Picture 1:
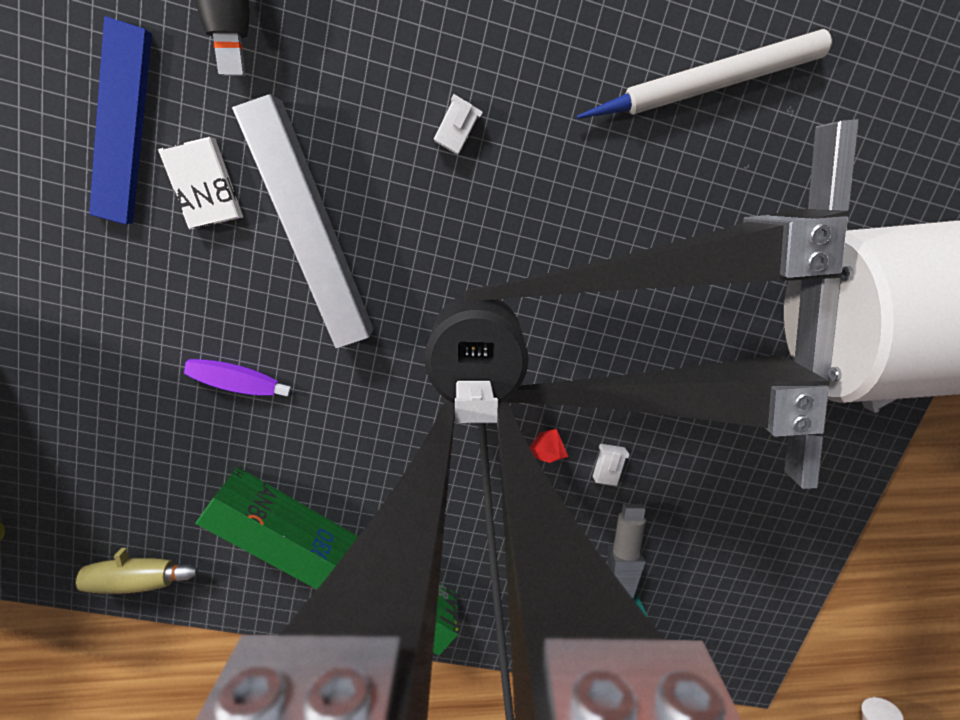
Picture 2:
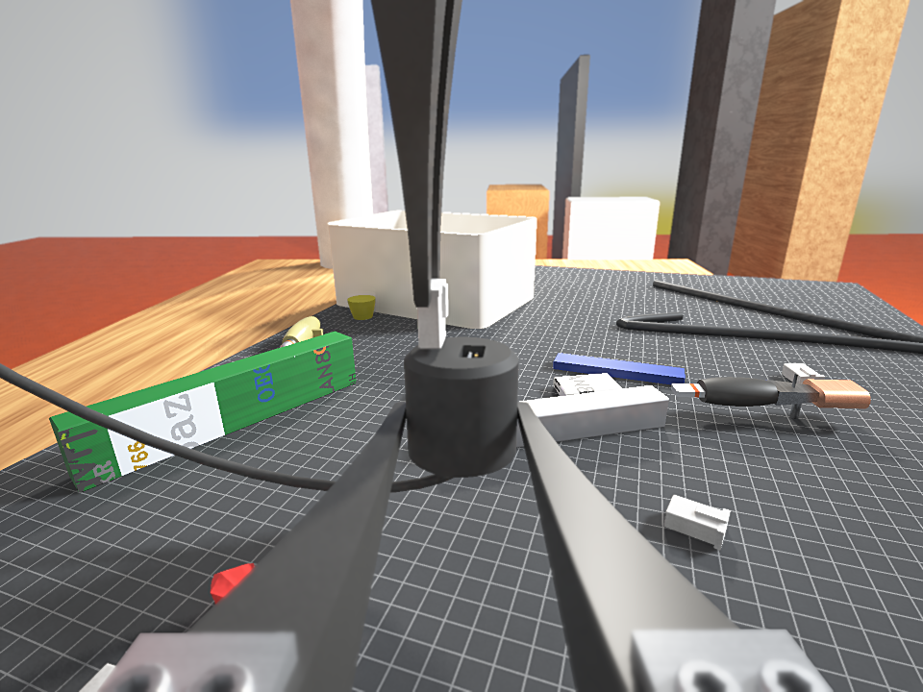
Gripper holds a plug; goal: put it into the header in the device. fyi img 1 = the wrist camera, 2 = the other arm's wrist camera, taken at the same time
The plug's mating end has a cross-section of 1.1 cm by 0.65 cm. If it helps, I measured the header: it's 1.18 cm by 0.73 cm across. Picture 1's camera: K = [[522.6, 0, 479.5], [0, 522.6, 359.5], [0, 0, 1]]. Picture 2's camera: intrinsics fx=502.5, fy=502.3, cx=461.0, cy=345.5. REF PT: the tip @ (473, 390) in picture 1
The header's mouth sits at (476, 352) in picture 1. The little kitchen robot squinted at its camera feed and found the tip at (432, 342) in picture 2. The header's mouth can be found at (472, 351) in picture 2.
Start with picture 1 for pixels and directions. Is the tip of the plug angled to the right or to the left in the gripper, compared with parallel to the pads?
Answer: left
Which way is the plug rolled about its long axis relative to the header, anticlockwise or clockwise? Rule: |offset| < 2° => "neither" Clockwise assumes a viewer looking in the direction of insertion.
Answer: neither
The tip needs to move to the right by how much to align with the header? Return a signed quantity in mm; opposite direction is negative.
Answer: 0.5
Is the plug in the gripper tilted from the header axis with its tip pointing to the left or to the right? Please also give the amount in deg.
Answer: left, 3°
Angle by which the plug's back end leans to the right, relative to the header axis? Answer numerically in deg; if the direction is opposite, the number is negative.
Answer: 3
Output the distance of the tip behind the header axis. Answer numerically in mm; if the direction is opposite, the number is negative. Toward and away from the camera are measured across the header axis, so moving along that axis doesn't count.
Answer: 12.1
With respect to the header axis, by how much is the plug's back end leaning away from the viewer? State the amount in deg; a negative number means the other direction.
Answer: 0
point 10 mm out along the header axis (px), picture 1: (475, 362)
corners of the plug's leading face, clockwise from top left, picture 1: (456, 380), (490, 380), (490, 399), (456, 399)
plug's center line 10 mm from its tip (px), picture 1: (474, 401)
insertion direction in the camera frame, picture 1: [0.00, -0.30, 0.95]
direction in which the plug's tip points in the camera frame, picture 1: [-0.05, -0.30, 0.95]
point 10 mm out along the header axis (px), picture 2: (472, 318)
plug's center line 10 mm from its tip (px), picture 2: (431, 310)
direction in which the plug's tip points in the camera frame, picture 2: [0.02, 0.94, 0.35]
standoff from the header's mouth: 2.3 mm
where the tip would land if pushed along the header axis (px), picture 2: (432, 349)
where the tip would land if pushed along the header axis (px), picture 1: (473, 387)
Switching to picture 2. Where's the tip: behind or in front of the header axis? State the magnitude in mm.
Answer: behind, 2.2 mm
